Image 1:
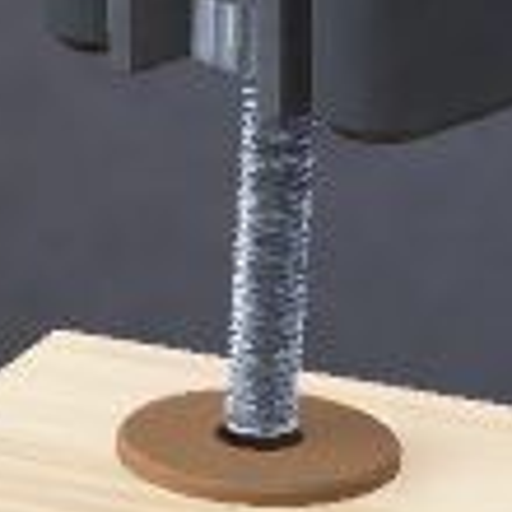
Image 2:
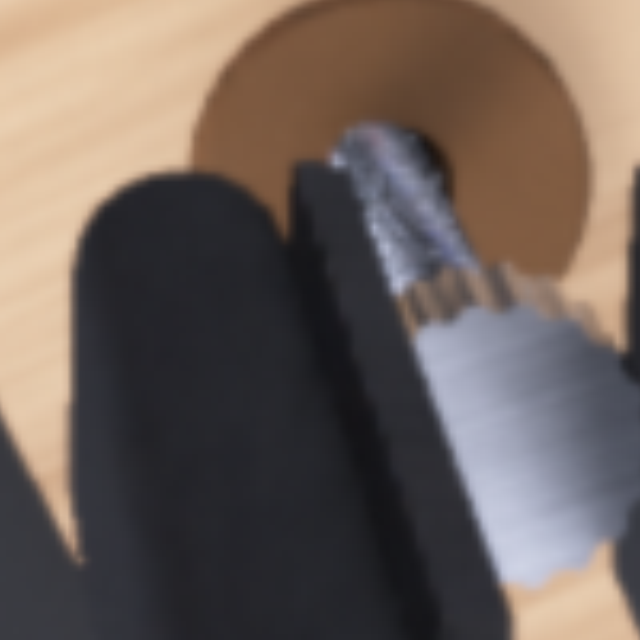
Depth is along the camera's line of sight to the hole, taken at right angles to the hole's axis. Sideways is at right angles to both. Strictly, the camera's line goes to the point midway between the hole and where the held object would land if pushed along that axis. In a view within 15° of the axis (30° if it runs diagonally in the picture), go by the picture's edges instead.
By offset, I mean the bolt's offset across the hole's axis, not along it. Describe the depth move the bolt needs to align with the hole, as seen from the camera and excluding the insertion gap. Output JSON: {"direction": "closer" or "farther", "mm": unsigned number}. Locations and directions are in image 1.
{"direction": "closer", "mm": 1.3}
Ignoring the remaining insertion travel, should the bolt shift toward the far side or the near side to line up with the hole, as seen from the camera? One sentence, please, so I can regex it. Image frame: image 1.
It should shift toward the near side.
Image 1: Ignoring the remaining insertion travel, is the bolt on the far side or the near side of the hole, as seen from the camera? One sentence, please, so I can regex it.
It is on the far side.
